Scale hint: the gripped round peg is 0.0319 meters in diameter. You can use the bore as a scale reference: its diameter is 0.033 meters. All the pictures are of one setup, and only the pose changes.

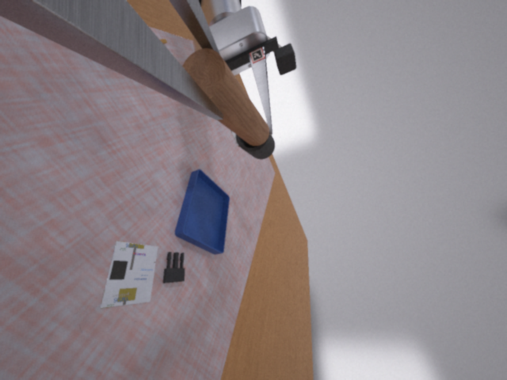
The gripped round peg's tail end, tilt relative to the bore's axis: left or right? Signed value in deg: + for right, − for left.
-3
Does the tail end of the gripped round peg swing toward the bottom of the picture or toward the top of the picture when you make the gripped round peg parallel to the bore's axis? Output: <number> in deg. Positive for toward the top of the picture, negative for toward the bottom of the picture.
1
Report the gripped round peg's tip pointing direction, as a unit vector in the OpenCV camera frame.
[0.29, -0.01, 0.96]

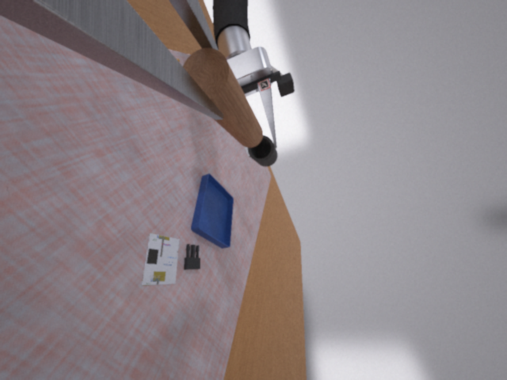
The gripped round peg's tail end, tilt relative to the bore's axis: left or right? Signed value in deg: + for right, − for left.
0
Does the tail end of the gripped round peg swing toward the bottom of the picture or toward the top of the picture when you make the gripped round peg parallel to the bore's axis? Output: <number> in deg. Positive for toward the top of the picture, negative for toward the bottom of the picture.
0
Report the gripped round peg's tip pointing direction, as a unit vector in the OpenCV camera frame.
[0.21, 0.01, 0.98]

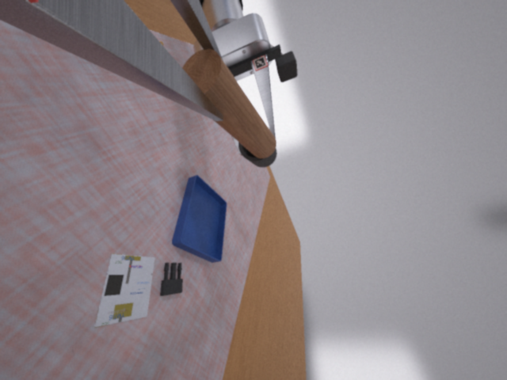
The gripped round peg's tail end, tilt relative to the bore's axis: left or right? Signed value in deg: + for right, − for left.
-10
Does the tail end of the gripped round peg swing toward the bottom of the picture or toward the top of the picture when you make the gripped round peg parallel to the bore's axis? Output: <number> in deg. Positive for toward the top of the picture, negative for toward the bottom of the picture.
-8
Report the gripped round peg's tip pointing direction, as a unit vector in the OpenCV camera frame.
[0.38, 0.15, 0.91]

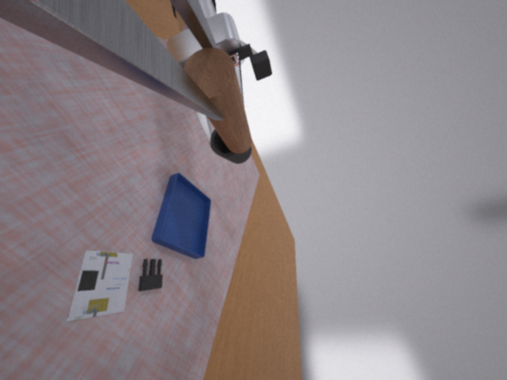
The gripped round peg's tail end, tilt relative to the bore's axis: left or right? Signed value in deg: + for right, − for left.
7
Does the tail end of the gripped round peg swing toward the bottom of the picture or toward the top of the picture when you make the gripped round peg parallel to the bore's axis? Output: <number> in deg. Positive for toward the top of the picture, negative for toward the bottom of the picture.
-4
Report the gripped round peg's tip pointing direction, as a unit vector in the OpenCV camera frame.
[0.07, 0.07, 0.99]

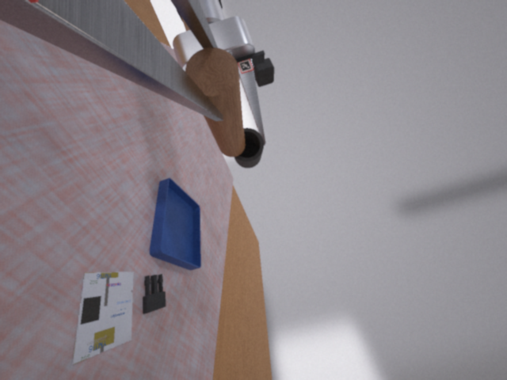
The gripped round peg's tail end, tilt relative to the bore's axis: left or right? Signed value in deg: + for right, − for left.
1
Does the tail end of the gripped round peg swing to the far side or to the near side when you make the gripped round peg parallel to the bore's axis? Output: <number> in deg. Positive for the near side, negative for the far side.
6
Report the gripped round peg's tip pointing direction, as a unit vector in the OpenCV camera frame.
[-0.02, 0.12, 0.99]

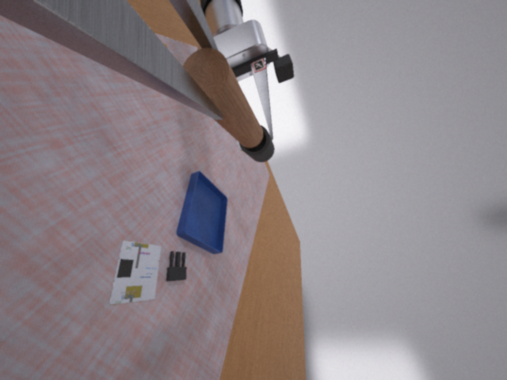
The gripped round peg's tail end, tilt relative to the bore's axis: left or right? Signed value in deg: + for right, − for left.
0
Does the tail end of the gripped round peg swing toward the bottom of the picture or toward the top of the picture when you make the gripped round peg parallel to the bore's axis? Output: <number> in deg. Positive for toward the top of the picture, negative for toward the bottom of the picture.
0
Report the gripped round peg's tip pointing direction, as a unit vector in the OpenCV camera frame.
[0.21, 0.01, 0.98]

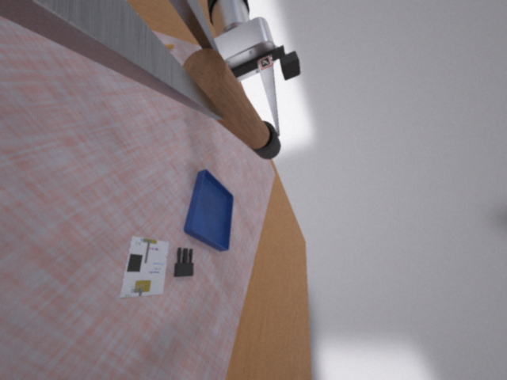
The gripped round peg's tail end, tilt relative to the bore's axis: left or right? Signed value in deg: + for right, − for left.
-3
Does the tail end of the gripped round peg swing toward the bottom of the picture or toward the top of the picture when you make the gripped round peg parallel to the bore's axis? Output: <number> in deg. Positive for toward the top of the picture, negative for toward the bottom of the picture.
-1
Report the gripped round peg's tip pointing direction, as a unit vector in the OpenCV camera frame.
[0.29, 0.03, 0.96]

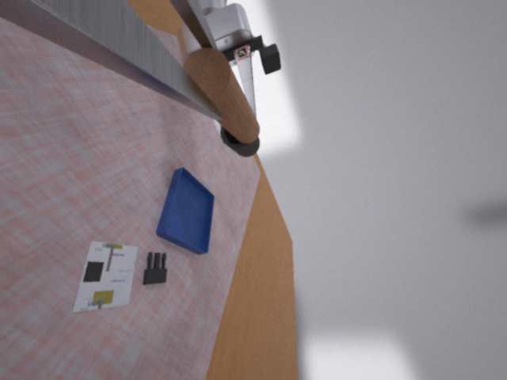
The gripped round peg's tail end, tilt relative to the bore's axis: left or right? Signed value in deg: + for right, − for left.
0
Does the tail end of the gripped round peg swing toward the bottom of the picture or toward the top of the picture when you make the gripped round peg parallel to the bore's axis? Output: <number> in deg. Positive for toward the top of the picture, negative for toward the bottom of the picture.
3
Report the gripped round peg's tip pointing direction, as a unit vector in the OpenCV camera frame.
[0.18, -0.04, 0.98]
